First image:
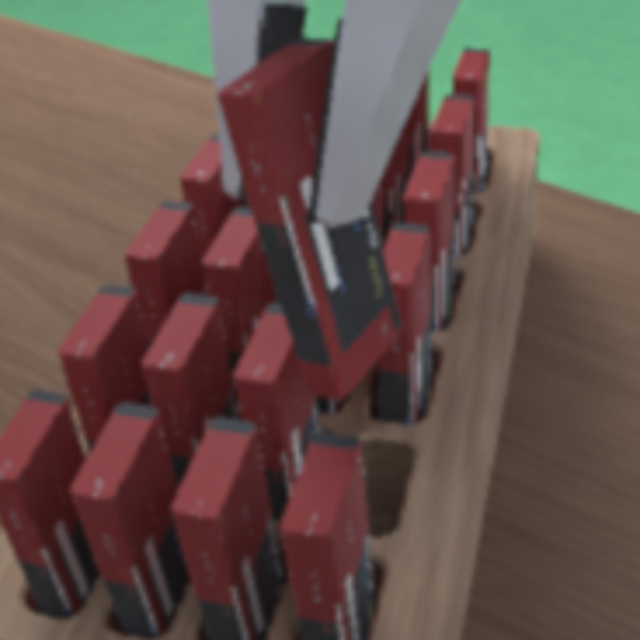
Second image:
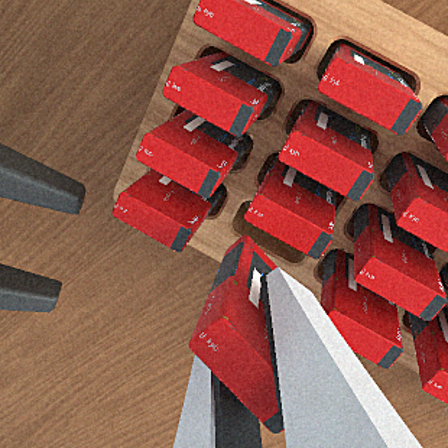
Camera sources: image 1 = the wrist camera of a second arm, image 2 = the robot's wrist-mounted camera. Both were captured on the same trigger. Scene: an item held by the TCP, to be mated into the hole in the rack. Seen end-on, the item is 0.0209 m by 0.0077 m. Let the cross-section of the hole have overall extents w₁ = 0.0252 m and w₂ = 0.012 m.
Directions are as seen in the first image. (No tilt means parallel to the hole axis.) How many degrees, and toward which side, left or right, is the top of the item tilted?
10 degrees, left
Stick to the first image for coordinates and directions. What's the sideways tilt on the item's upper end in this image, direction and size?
Left, 10°
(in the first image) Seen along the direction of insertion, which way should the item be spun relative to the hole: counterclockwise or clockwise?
It should be spun counterclockwise.
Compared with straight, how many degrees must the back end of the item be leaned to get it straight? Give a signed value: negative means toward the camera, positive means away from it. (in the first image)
-4°
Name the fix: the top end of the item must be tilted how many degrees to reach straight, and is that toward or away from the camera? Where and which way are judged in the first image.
4 degrees toward the camera
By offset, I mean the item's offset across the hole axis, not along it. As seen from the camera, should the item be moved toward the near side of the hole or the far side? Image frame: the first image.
near
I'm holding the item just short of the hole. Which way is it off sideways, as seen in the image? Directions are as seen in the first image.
Left.
